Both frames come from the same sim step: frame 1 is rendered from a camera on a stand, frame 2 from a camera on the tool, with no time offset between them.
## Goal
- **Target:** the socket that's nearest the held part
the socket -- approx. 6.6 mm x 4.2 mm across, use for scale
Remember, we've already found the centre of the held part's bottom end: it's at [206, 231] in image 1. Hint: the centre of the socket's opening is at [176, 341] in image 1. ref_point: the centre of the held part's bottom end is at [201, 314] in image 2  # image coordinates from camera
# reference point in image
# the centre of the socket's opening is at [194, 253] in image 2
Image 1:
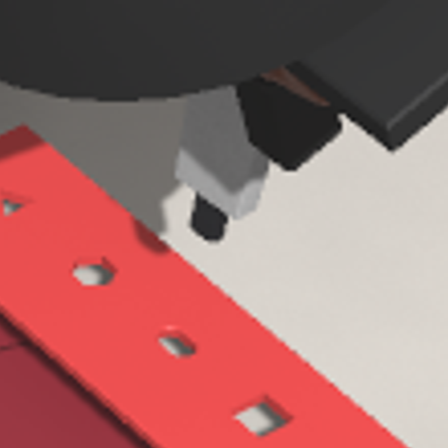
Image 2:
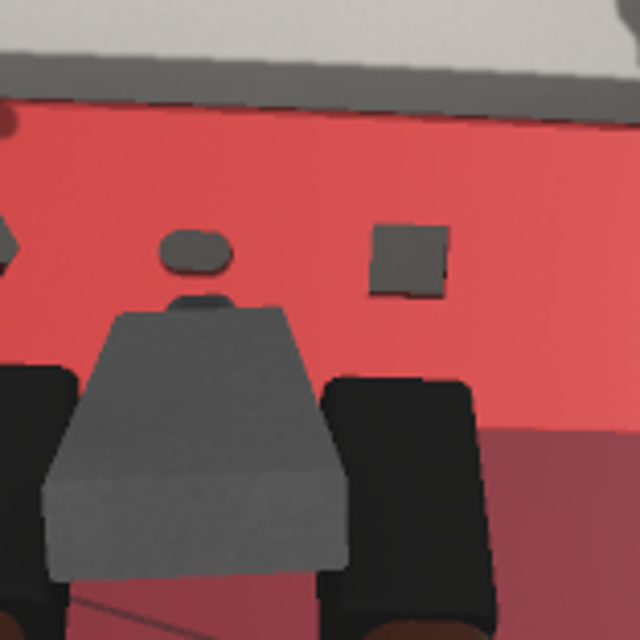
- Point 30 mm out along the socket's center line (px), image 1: [200, 186]
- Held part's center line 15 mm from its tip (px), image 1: [225, 148]
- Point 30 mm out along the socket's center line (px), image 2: [187, 374]
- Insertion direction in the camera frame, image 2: [-0.01, -0.31, 0.95]
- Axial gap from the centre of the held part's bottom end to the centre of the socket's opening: 21.3 mm
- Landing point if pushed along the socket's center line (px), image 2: [204, 235]
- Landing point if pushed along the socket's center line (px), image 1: [189, 340]
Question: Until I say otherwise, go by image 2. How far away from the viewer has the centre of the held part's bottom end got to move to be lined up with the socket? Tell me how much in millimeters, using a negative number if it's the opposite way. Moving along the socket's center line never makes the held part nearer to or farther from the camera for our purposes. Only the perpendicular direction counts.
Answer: 1.7
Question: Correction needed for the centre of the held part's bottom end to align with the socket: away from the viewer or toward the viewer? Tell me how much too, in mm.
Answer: Away, 1.7 mm
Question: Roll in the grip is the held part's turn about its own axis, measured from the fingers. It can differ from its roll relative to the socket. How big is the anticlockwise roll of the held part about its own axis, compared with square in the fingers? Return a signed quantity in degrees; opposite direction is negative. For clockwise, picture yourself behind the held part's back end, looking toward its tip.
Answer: 5
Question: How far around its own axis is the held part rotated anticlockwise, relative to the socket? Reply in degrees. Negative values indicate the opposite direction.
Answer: 5
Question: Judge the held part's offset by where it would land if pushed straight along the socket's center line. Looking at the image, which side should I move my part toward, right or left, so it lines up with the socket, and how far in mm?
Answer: Left, 0.8 mm
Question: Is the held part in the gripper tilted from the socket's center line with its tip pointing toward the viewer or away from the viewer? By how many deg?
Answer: Away, 5 degrees
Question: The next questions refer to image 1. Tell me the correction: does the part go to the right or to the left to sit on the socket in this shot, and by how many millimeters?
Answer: To the left, 1.8 millimeters
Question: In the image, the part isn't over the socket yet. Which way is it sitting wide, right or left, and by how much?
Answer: Right, 1.8 mm
